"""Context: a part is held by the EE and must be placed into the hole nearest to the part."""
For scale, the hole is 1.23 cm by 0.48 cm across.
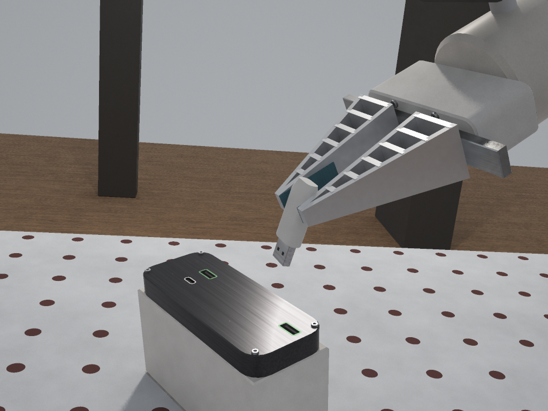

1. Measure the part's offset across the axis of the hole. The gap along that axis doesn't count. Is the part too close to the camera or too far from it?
Too close
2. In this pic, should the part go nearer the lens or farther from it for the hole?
Farther
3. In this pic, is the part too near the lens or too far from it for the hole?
Too near
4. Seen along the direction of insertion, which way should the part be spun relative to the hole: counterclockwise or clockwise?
It should be spun counterclockwise.
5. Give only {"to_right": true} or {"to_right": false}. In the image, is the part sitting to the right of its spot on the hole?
{"to_right": false}
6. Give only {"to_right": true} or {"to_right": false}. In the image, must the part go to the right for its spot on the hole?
{"to_right": true}
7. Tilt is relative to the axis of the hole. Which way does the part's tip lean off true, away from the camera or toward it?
Toward
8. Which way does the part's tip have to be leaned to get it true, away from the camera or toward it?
Away
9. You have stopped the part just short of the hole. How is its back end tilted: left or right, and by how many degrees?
Right, 18°
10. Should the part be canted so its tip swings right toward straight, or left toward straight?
Right
